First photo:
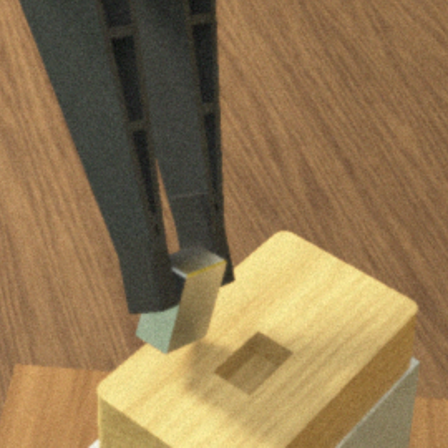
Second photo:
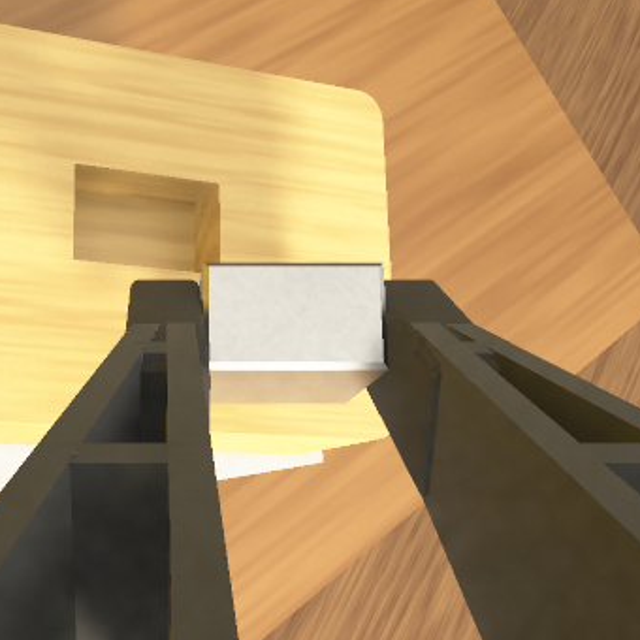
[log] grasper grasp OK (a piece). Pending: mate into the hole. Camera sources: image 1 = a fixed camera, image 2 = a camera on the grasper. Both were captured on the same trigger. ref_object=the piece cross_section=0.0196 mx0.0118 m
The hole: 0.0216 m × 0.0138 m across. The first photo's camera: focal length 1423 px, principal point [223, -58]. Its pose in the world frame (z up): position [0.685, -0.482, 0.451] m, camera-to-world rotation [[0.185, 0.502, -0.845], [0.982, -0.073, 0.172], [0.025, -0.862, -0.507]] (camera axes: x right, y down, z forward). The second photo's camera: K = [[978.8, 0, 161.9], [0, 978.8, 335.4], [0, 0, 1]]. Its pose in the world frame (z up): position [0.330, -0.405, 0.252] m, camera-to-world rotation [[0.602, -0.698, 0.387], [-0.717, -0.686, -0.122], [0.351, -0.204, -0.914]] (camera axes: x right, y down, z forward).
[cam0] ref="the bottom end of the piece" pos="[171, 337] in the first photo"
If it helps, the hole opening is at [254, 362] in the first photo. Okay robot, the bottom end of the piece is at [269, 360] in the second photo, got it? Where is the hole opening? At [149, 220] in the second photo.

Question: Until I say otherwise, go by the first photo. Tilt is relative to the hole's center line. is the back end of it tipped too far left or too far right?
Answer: right
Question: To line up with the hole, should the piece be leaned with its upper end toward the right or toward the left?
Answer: Its upper end should be leaned toward the left.
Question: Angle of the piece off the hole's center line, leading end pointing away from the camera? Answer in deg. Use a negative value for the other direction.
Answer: -17
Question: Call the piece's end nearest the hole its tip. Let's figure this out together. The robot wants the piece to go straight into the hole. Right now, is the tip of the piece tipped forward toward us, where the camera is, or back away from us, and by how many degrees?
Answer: Forward toward us, 17 degrees.
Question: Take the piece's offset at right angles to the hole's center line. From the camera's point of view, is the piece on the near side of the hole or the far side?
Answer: The far side.
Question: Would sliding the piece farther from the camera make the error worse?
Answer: Yes
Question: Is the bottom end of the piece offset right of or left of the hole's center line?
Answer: left
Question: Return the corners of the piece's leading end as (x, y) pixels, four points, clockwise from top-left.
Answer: [138, 337], [176, 320], [203, 337], [165, 355]
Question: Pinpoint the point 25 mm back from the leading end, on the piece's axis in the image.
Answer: [191, 262]
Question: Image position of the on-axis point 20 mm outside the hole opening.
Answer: [256, 313]
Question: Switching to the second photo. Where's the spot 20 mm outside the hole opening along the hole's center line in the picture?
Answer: [205, 168]
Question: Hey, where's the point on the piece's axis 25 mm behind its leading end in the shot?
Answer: [294, 316]
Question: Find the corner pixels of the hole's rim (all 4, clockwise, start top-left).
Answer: [74, 163], [219, 183], [220, 275], [72, 259]
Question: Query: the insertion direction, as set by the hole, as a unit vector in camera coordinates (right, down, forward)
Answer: [-0.35, 0.20, 0.91]
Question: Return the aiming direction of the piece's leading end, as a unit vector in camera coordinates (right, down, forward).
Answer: [0.00, 0.21, 0.98]
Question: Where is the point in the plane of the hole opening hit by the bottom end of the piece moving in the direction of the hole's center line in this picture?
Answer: [244, 370]
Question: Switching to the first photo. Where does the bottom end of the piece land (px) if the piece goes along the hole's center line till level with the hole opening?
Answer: [170, 356]
